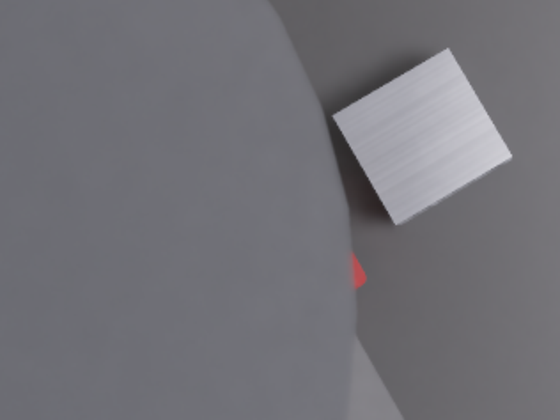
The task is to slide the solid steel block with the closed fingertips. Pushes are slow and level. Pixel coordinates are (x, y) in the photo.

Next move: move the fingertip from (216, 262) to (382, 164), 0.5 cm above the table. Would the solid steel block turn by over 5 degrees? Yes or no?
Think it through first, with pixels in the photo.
In the photo, it goes mostly right.
The center of mass is at (424, 138).
The push's line passes through the center of mass.
Pushing right, through the center of mass, slides it with almost no turn.
Answer: No
